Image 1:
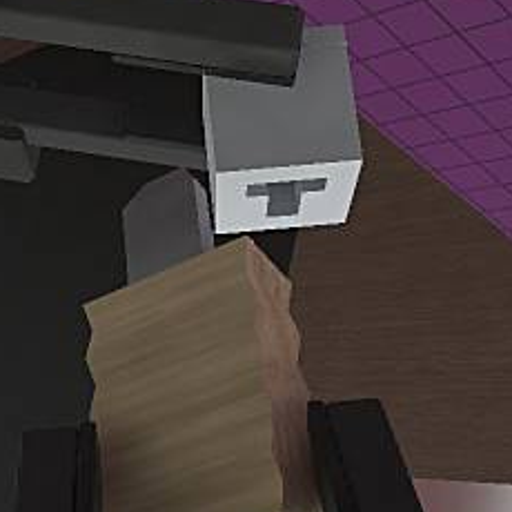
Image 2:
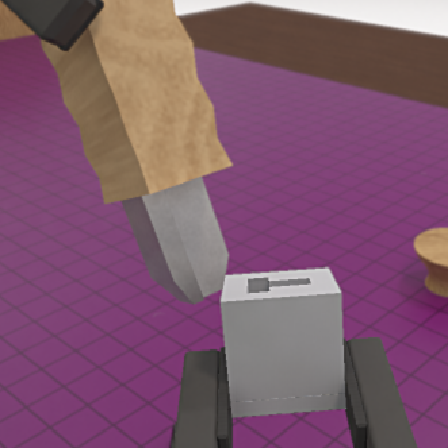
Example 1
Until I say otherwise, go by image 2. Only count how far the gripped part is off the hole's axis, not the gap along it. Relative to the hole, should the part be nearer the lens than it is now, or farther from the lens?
Farther

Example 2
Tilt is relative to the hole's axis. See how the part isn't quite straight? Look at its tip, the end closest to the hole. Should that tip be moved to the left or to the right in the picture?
Left

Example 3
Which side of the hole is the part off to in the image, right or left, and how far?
Left, 16.2 mm

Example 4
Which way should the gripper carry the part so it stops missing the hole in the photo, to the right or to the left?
It should carry it to the right.
